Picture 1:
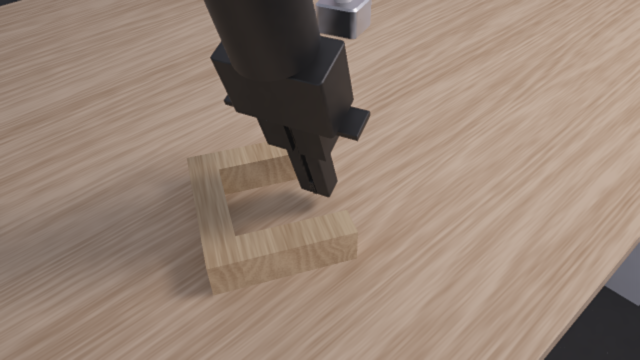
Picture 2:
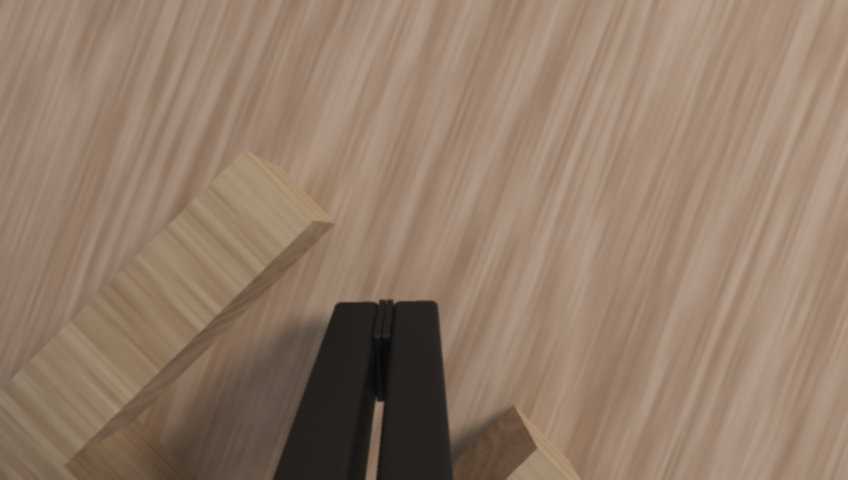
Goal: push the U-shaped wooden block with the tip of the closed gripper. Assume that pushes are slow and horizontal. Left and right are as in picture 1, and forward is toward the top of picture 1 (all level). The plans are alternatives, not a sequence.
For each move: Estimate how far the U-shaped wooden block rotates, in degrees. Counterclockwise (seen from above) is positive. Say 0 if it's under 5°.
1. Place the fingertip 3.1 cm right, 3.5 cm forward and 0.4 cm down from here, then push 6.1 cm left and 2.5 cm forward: 22
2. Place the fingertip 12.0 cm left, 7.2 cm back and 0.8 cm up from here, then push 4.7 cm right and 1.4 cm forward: 16
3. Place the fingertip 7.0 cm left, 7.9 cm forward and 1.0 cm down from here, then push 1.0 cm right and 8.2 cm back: 0
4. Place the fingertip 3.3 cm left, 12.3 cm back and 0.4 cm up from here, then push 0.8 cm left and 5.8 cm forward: 0
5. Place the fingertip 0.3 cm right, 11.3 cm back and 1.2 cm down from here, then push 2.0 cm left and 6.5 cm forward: 13
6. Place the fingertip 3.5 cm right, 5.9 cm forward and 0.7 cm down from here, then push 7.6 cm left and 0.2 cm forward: 22
